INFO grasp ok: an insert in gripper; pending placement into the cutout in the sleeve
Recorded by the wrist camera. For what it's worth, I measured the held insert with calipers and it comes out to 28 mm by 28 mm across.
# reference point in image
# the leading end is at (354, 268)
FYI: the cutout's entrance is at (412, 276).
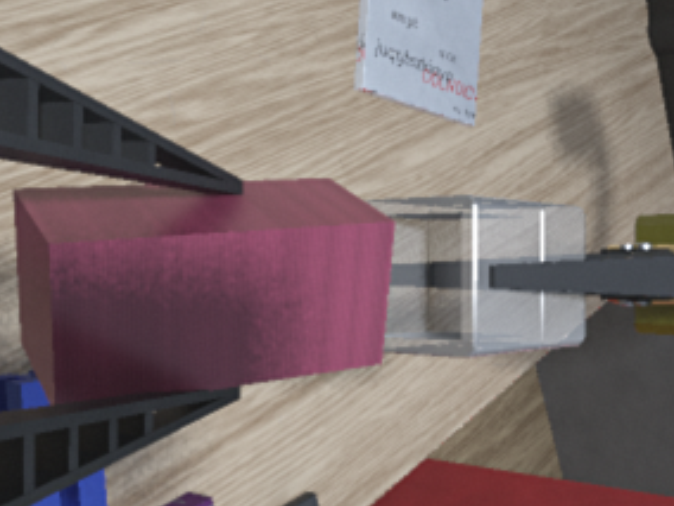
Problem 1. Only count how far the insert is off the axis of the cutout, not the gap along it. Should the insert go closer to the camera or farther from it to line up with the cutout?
Farther
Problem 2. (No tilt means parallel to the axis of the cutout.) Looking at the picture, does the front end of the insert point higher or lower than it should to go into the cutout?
higher
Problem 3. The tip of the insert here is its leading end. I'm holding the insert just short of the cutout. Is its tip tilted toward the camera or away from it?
Toward the camera.
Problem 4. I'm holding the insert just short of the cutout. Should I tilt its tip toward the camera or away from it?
Away from the camera.
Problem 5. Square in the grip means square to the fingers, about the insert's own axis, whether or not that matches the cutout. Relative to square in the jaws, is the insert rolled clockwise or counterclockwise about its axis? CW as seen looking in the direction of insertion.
clockwise
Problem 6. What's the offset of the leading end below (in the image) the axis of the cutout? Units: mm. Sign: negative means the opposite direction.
-2
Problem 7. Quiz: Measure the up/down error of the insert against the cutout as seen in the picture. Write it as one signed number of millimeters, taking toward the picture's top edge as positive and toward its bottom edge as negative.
+2 mm
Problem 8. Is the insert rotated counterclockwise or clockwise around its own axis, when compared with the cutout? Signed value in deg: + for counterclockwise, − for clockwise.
-19.2
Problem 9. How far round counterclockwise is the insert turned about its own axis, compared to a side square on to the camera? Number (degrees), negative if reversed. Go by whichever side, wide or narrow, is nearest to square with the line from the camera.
-22.5
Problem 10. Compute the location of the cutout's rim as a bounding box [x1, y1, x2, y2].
[367, 211, 461, 341]
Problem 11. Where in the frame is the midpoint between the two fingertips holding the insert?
(229, 289)
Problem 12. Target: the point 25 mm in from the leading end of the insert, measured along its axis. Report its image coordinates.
(227, 280)
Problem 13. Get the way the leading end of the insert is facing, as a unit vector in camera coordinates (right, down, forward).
[0.82, -0.10, 0.57]
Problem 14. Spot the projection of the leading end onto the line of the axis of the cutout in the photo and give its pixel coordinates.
(299, 276)
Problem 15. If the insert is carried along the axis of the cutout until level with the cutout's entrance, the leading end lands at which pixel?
(465, 268)
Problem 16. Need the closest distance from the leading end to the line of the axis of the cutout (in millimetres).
15
